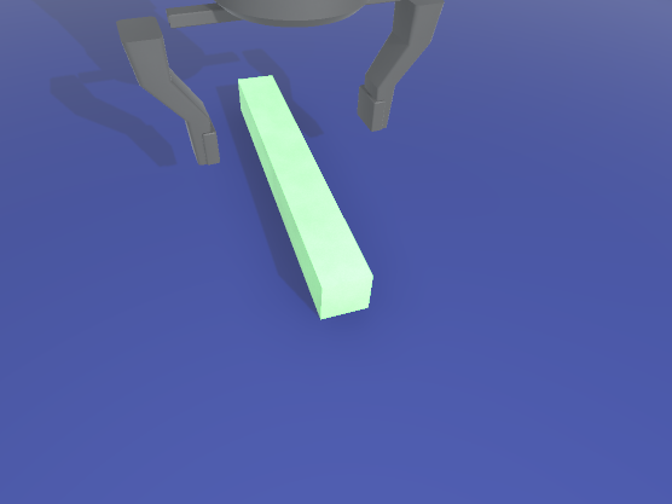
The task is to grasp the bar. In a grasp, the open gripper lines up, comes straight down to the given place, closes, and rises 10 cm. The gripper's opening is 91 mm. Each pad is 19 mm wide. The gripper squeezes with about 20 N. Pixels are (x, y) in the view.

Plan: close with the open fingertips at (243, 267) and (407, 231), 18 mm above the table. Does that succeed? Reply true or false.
true
